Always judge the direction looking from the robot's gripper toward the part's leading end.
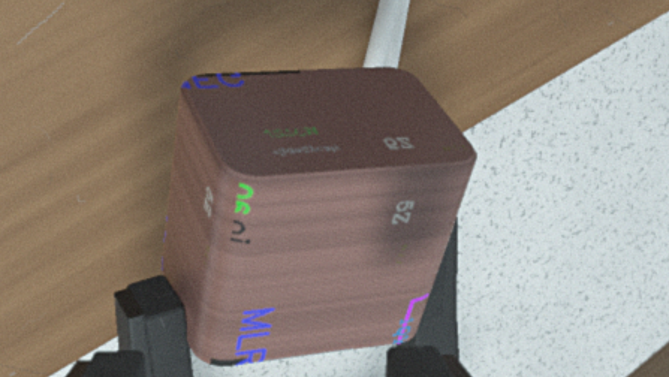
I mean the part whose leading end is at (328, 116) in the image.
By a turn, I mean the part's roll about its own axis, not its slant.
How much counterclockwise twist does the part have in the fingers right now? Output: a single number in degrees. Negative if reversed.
6
